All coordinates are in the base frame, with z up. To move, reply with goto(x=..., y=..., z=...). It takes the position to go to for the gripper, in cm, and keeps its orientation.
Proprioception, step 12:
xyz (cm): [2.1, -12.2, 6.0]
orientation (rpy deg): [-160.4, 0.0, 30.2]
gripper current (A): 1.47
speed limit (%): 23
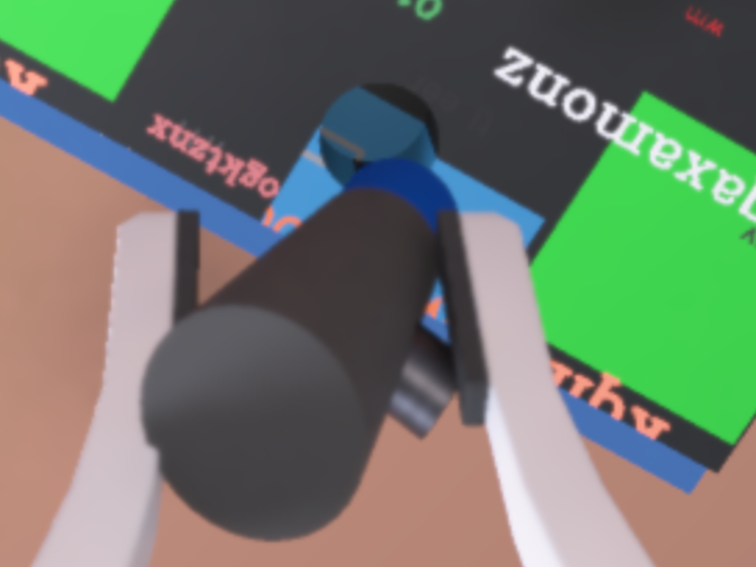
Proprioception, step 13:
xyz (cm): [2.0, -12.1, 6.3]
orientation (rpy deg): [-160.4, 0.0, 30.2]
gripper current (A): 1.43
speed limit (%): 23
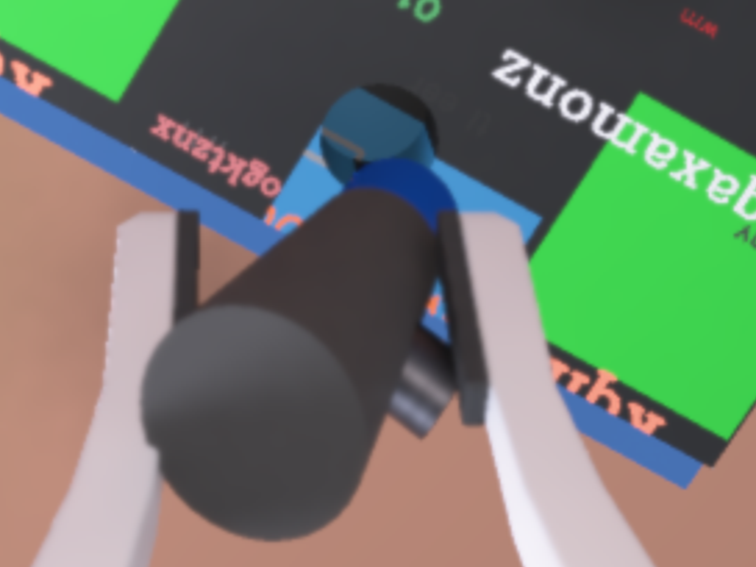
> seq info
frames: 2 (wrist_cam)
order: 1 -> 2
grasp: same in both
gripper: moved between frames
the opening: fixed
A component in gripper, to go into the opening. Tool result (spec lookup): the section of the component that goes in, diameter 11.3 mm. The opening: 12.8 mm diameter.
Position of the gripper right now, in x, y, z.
[2.0, -12.1, 6.3]

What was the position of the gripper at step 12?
[2.1, -12.2, 6.0]

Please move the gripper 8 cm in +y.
goto(x=2.0, y=-4.1, z=6.3)
